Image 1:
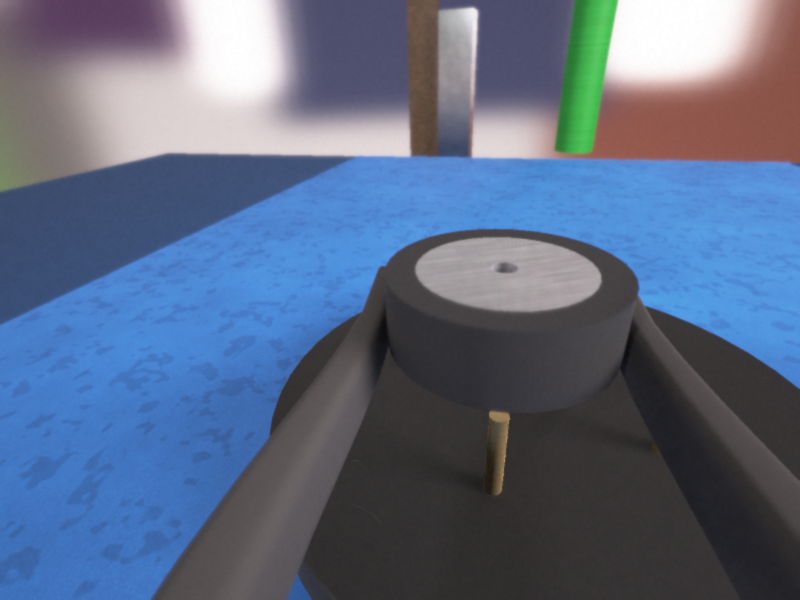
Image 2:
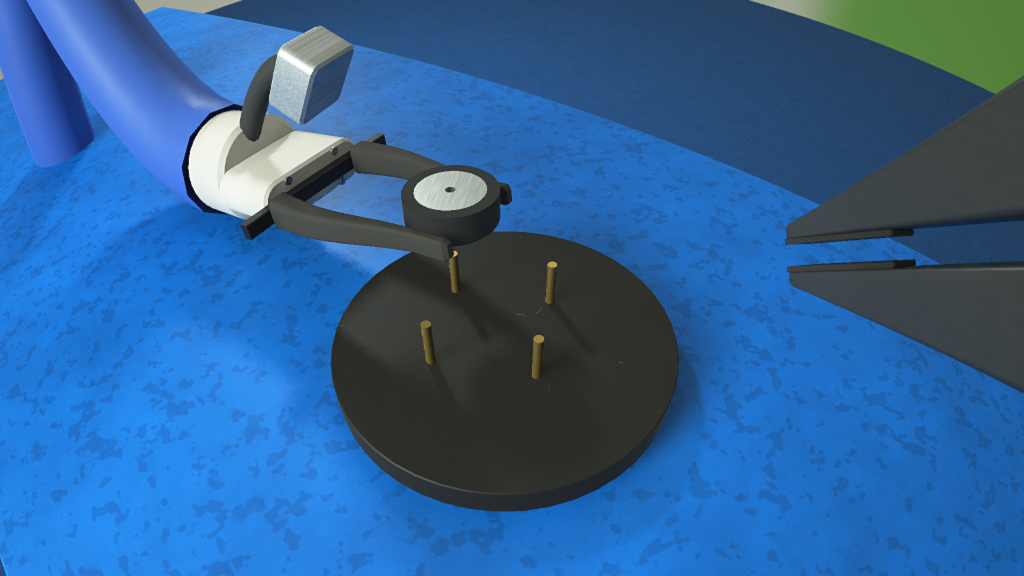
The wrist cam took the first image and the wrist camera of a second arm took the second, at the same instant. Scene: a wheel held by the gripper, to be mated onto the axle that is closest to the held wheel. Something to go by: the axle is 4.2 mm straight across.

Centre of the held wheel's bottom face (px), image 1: (498, 339)
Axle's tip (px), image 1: (499, 415)
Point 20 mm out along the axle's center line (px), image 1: (506, 335)
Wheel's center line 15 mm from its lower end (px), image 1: (504, 267)
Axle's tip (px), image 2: (453, 253)
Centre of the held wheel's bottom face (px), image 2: (452, 218)
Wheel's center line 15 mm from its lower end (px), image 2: (450, 189)
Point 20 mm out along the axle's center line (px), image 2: (450, 218)
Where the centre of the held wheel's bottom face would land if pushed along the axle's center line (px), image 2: (454, 252)
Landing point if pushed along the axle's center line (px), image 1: (492, 414)
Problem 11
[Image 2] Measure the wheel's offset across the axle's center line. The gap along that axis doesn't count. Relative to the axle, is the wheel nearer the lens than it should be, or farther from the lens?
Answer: Farther
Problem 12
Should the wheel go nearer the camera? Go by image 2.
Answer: Yes
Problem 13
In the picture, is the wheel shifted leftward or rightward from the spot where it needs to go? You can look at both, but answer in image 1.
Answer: It's shifted leftward.
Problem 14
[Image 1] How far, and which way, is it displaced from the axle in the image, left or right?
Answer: 1 mm left
